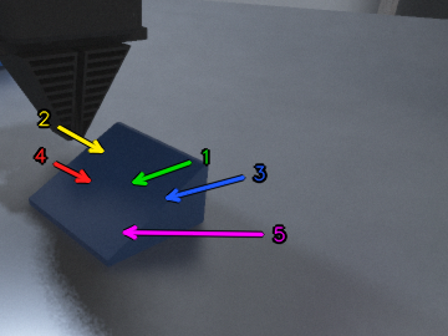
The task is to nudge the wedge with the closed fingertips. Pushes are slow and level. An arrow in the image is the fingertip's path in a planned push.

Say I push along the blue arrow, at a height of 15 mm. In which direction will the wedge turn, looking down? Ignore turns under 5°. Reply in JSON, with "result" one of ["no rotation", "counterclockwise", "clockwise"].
{"result": "clockwise"}
